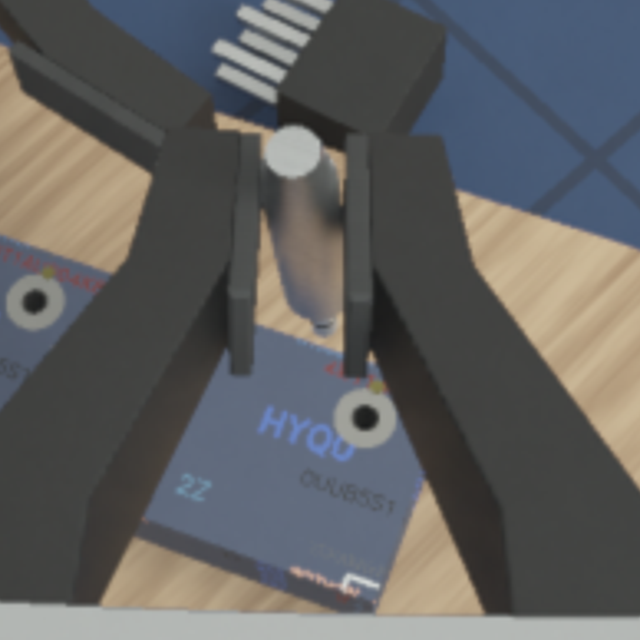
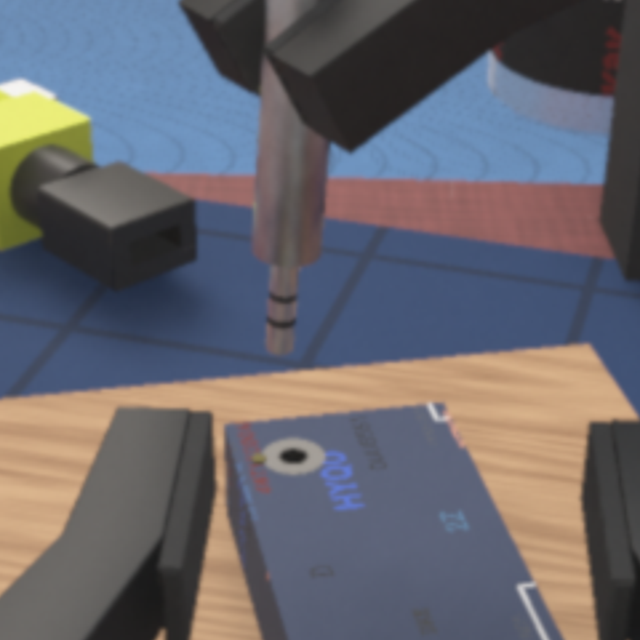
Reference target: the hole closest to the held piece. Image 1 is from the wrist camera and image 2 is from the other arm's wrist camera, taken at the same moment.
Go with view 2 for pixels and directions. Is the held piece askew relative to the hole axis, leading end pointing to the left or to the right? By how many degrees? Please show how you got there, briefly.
Leading end at [279, 350]
30 mm back along its center line: [295, 125]
If it were straight, that would be at [278, 123]
The difference has a component of 17.3 px to the right
At about 8.72 px/mm, that's 17.3 / 8.72 = 2.0 mm
Its top leans asin(2.0 / 30) = 4° that way, so its leading end points to the left
So: left, 4°
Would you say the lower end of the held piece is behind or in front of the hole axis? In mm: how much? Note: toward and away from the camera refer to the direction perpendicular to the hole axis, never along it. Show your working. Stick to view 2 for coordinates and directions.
View 2: leading end at [279, 350], hole at [293, 456]
View 1: leading end at [324, 326], hole at [365, 418]
Let g be the gap along the axis, d the offset away from view 2's camera, and s the offset to the right in view 2
s ≈ -1.9 mm
In view 2 it looks 13.3 mm out along the axis: 0.83 g + 0.56 d = 13.3
In view 1 it looks -5.5 mm across the axis (right is positive): 0.87 d - 0.49 s = -5.5
Solving: g = 21.0 mm, d = -7.4 mm
So: in front, 7.4 mm
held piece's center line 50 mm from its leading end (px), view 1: [295, 163]
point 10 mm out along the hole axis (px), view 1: [365, 394]
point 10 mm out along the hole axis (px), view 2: [293, 394]
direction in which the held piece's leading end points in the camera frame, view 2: [-0.11, 0.79, 0.60]
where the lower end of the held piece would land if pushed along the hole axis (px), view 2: [279, 487]
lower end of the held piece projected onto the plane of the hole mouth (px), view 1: [327, 381]
